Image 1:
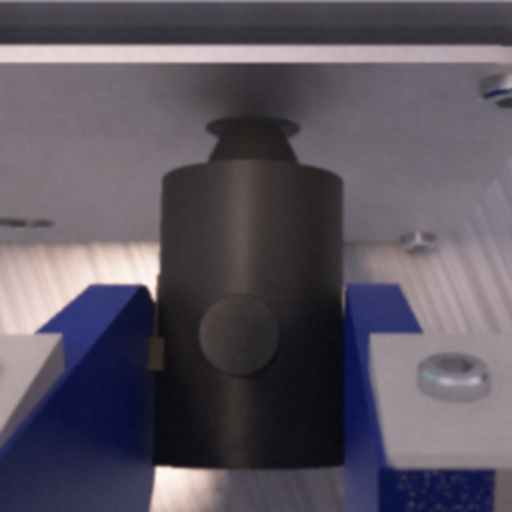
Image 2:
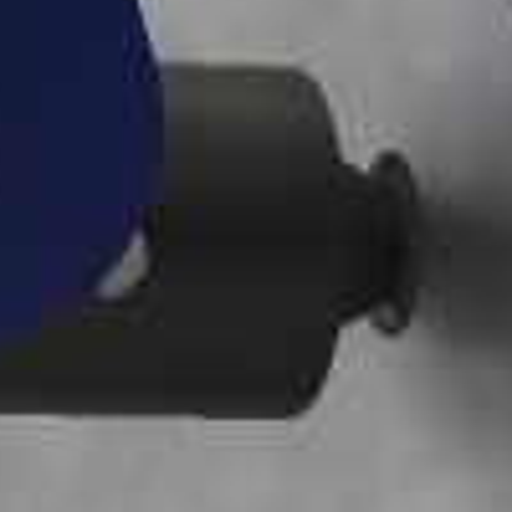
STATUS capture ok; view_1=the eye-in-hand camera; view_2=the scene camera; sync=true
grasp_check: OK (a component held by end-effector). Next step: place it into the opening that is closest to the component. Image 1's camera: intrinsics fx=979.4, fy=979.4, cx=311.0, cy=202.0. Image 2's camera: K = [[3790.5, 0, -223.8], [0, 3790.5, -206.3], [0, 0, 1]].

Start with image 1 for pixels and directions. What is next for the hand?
It's lined up and straight, so guide it straight in.
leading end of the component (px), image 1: (253, 131)
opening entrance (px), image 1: (253, 130)
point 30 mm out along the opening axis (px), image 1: (249, 413)
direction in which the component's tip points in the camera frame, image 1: [0.00, -0.98, 0.21]
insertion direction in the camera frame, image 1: [0.00, -0.98, 0.21]
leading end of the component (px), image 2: (386, 244)
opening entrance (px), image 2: (388, 244)
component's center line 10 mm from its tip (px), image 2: (213, 239)
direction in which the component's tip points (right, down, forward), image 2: [0.98, 0.05, 0.19]
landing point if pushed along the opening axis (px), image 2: (388, 244)
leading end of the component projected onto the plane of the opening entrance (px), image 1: (253, 130)
